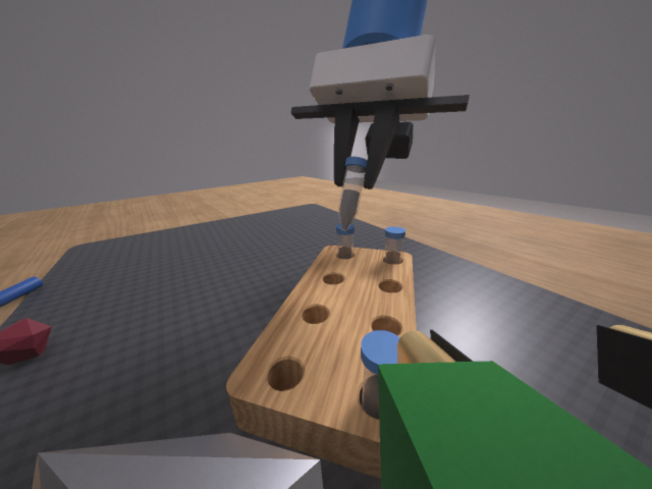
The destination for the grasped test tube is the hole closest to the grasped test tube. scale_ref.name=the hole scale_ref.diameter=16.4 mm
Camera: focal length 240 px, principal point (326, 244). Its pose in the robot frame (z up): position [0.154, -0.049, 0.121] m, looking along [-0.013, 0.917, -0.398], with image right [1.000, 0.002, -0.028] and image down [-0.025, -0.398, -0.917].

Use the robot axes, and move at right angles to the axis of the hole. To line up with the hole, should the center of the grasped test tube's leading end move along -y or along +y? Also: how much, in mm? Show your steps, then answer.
Move right ≈ -8.2 mm, along [1.00, -0.04, 0.00]
Move to the far side ≈ 0.7 mm, along [0.04, 1.00, 0.00]
y: -8.2 × -0.04 + 0.7 × 1.0 = 1.0 mm
So: 1.0 mm +y
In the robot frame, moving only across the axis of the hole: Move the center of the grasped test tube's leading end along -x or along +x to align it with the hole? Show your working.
Move right ≈ -8.2 mm, along [1.00, -0.04, 0.00]
Move to the far side ≈ 0.7 mm, along [0.04, 1.00, 0.00]
x: -8.2 × 1.0 + 0.7 × 0.04 = -8.2 mm
So: -x
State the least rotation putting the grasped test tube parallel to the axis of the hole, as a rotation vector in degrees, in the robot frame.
[25, -13, 0]
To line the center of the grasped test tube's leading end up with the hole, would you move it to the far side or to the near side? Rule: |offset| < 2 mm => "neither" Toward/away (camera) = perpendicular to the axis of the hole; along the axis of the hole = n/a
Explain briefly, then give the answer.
Tip at (344, 230), hole at (333, 278)
Gap along the axis ≈ 39.3 mm
Pushed straight in, it lands at (343, 278)
Its miss has a component of 0.5 px to the near side
Scale that way ≈ 0.69 px/mm
Offset = 0.5 / 0.69 = 0.7 mm
So: neither
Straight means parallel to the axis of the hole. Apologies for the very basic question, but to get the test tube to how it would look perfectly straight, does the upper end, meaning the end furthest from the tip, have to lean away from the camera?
No
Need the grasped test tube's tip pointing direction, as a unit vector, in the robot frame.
[-0.22, -0.41, -0.88]
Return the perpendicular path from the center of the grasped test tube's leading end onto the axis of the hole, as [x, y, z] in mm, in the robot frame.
[-8.2, 1.1, 0.0]
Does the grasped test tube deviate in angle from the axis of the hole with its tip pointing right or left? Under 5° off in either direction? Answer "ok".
Left
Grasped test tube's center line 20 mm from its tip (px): (349, 202)
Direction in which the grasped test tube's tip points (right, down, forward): [-0.19, 0.98, -0.03]
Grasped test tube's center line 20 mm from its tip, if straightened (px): (344, 202)
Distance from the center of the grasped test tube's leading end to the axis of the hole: 8.3 mm
